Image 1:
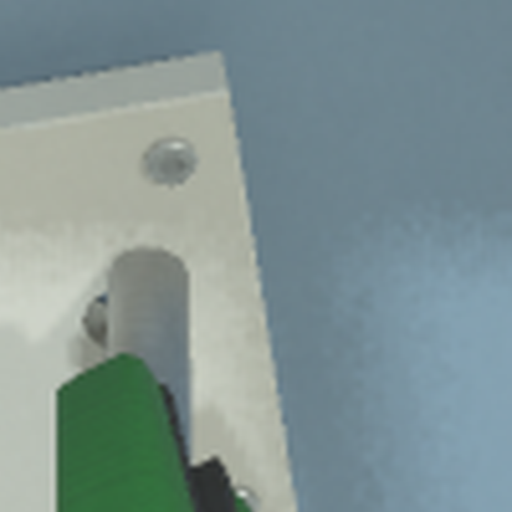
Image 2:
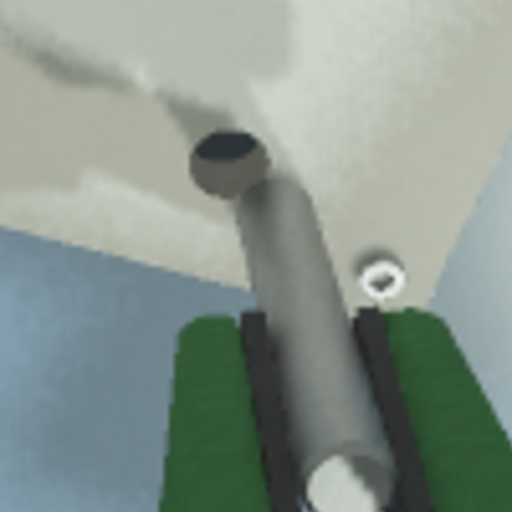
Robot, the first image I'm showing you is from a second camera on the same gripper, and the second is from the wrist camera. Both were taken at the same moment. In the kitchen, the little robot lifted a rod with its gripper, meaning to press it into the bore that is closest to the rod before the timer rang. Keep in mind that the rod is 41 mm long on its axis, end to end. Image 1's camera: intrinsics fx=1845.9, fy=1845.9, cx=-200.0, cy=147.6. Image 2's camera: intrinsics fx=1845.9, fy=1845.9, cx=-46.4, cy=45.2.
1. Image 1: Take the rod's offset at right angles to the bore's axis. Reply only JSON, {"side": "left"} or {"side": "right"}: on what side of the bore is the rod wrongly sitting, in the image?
{"side": "right"}

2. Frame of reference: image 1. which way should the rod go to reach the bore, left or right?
left

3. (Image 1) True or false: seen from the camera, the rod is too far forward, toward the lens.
True

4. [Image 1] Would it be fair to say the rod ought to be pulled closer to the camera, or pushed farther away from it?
pushed

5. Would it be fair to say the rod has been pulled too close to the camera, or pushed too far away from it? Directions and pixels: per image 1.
pulled

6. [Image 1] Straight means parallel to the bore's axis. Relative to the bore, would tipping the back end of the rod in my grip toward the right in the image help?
Yes
